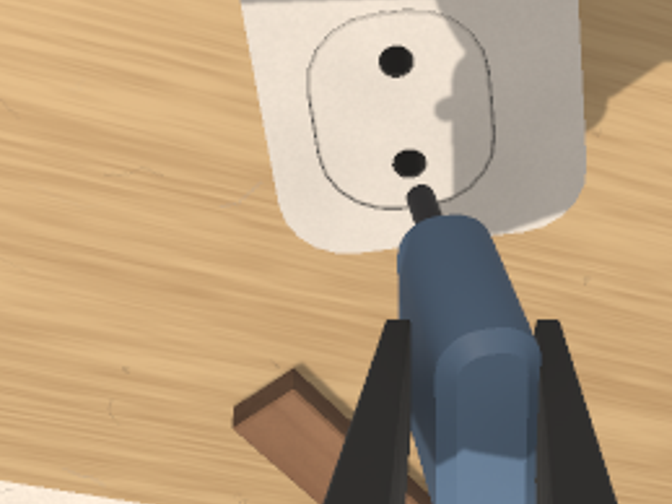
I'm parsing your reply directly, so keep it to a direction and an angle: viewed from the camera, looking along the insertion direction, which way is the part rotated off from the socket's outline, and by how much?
clockwise 5°

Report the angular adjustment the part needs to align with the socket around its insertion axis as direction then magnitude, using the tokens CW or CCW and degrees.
CCW 5

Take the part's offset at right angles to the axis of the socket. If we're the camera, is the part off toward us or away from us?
away from us

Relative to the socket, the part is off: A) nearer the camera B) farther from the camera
B

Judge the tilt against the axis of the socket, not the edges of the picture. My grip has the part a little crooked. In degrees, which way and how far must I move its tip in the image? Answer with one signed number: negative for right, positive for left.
-7°

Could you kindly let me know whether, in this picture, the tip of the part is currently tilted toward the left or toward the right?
The tip is tilted toward the left.
